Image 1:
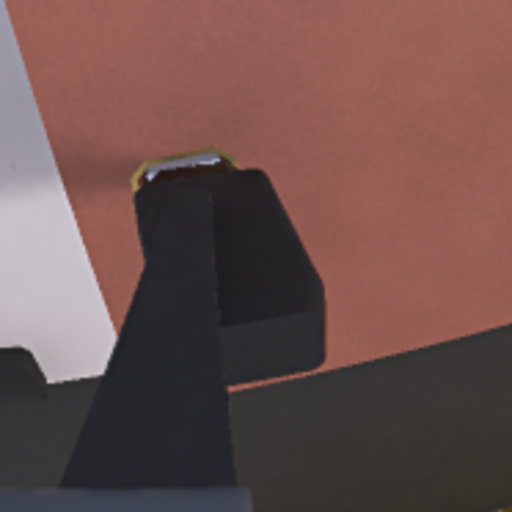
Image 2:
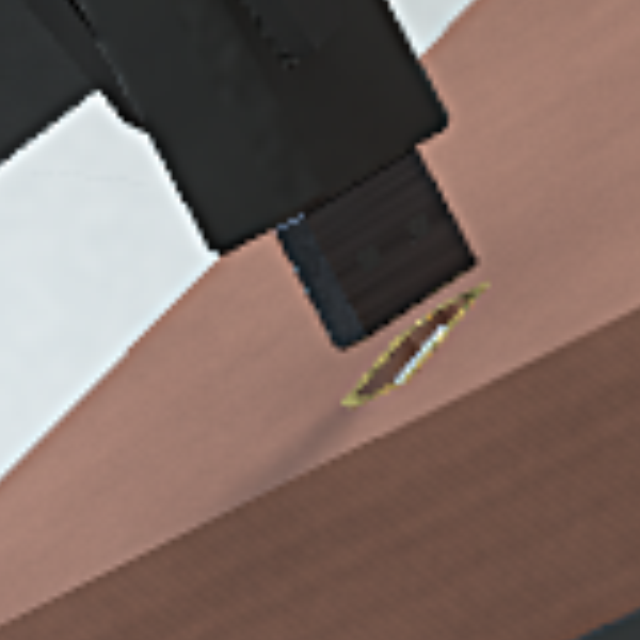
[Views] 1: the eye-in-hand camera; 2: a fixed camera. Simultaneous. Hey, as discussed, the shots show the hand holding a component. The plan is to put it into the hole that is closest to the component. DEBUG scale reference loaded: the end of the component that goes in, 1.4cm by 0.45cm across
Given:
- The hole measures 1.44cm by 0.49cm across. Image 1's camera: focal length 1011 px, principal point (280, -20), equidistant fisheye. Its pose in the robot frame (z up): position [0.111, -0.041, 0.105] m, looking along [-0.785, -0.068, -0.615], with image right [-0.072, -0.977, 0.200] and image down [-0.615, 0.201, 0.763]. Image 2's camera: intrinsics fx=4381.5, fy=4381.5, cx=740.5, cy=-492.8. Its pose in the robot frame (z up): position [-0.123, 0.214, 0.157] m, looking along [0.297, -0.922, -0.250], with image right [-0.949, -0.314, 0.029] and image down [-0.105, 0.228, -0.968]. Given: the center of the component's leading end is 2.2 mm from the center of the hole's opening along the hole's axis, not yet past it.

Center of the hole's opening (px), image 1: (184, 173)
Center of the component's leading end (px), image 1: (193, 178)
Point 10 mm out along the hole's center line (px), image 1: (185, 205)
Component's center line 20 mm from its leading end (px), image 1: (216, 243)
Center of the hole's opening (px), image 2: (410, 349)
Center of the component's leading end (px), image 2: (400, 312)
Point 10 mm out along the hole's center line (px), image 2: (331, 220)
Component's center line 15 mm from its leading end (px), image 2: (293, 110)
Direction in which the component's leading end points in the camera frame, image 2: [0.48, 0.88, -0.06]
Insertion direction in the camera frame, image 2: [0.52, 0.85, 0.06]
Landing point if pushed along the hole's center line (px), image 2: (418, 340)
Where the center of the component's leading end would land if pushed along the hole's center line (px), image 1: (193, 171)
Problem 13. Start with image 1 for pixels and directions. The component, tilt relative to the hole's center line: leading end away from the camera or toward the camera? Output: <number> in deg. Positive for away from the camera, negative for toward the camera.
+2
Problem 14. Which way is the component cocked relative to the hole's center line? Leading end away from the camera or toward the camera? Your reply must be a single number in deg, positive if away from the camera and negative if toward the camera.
+2
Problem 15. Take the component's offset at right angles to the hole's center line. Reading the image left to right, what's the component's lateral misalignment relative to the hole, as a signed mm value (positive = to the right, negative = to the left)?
+1.3 mm
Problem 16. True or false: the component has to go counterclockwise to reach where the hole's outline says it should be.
True.
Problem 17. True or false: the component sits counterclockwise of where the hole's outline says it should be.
False.
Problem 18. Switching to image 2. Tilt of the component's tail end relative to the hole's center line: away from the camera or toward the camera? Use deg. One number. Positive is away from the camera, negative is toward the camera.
+6
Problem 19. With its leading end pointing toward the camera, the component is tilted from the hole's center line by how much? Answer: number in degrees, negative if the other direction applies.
+6
